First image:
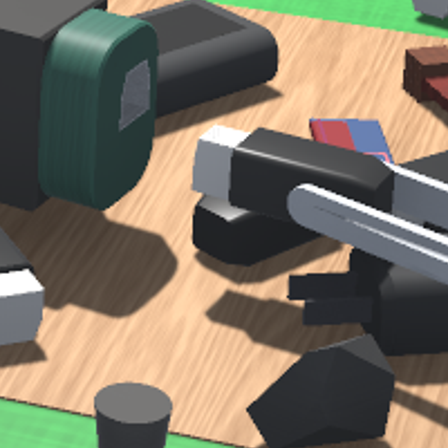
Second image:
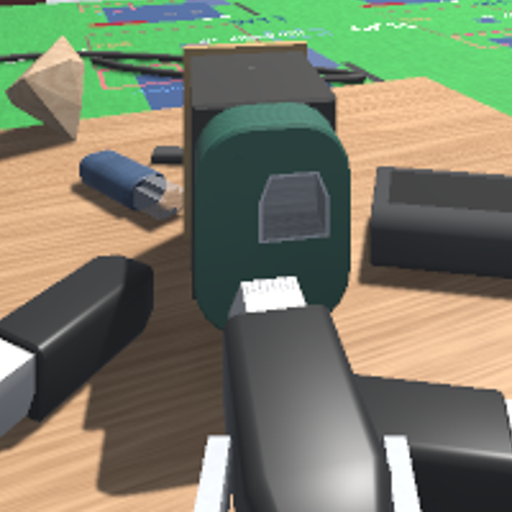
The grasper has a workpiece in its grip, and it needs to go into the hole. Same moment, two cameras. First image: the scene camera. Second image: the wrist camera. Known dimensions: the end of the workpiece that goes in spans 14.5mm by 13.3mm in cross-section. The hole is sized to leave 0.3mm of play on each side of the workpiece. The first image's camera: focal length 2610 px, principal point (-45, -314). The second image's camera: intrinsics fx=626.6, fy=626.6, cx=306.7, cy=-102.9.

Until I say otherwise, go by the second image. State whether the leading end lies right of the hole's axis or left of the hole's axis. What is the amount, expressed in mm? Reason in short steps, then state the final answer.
Leading end at (267, 314), hole at (294, 206)
Gap along the axis ≈ 24.7 mm
Pushed straight in, it lands at (253, 243)
Its miss has a component of 49.2 px left
Scale that way ≈ 4.47 px/mm
Offset = 49.2 / 4.47 = 11.0 mm
Answer: left, 11.0 mm
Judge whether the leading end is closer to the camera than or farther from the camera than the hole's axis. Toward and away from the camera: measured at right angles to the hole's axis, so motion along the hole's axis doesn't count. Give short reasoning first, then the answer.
The second image: leading end at (267, 314), hole at (294, 206)
The first image: leading end at (204, 155), hole at (135, 93)
Let g be the gap along the axis, d the offset away from the second image's camera, and s the offset to the right in the second image
s ≈ -11.0 mm
In the second image it looks 15.0 mm out along the axis: 0.46 g + 0.88 d + 0.07 s = 15.0
In the first image it looks 20.7 mm out along the axis: 0.92 g + 0.26 d + 0.3 s = 20.7
Solving: g = 24.7 mm, d = 5.0 mm
Answer: farther
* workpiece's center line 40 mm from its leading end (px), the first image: (353, 194)
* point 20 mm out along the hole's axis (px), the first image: (205, 111)
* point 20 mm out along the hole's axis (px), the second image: (311, 254)
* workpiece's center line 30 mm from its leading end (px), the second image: (299, 450)
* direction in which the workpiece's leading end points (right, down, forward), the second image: [-0.21, 0.01, 0.98]
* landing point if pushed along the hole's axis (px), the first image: (117, 132)
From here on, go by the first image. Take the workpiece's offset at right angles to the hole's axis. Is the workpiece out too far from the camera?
No
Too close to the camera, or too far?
Too close.
